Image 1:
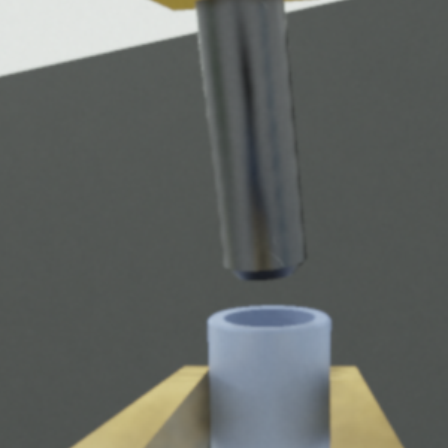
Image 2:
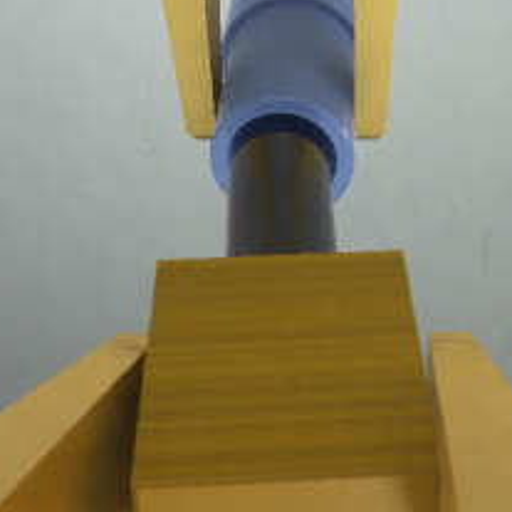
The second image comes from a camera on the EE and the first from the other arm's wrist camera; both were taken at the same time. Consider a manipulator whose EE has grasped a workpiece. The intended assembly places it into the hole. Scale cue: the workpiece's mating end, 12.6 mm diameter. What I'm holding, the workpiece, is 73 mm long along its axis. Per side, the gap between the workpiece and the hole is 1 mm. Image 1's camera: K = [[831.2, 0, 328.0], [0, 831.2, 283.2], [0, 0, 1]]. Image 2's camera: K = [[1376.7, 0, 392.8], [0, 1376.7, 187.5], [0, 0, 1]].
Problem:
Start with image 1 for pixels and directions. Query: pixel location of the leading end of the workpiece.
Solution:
[266, 274]
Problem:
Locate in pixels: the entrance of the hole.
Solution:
[269, 317]
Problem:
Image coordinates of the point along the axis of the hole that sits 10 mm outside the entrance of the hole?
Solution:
[269, 254]
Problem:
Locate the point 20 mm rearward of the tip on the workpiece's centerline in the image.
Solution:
[253, 141]
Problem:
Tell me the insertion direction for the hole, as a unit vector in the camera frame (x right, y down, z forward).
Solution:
[0.00, 0.99, 0.16]
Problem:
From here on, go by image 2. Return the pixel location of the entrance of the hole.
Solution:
[282, 161]
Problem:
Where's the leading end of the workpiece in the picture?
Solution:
[278, 170]
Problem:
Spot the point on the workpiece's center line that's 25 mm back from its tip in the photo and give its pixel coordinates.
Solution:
[282, 274]
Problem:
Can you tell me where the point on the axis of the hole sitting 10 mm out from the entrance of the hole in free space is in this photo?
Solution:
[277, 202]
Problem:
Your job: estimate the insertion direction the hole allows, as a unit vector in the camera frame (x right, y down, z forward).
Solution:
[-0.01, -0.54, 0.84]
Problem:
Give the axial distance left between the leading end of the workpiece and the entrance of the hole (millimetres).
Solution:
7.4
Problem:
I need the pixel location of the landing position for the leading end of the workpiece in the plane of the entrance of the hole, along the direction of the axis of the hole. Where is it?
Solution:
[282, 140]
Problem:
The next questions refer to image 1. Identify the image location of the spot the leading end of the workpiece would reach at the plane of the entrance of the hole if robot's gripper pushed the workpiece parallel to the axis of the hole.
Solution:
[267, 321]
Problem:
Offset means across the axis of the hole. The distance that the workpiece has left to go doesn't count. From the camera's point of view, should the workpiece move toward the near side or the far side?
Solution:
Toward the far side.
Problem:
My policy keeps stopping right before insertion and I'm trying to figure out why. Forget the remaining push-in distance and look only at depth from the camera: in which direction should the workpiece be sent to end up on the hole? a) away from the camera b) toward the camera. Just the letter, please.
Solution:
a
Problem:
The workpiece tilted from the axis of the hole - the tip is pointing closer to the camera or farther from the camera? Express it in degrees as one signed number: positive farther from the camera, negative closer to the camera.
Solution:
4
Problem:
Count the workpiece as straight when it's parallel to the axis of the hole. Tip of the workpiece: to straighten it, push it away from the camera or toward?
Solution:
Toward
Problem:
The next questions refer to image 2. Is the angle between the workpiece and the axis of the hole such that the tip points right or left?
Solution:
left
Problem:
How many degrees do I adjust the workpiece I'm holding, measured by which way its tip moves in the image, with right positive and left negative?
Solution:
4°
